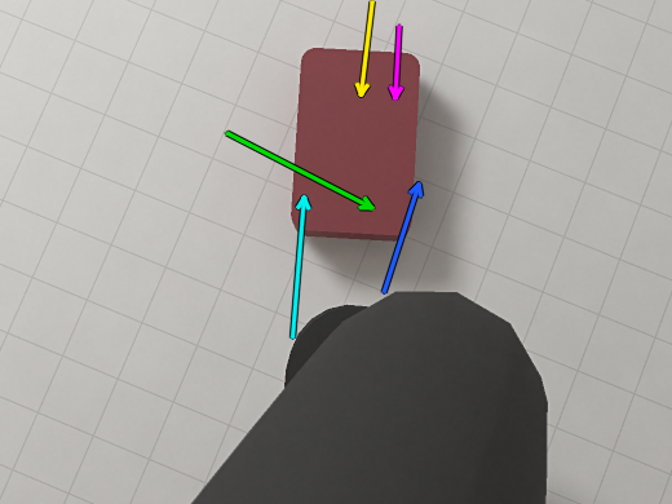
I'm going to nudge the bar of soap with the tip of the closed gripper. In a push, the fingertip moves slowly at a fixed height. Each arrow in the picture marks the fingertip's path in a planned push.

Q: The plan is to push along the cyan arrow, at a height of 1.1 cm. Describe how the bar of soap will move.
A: It slides, and turns clockwise by about 15° (seen from above).
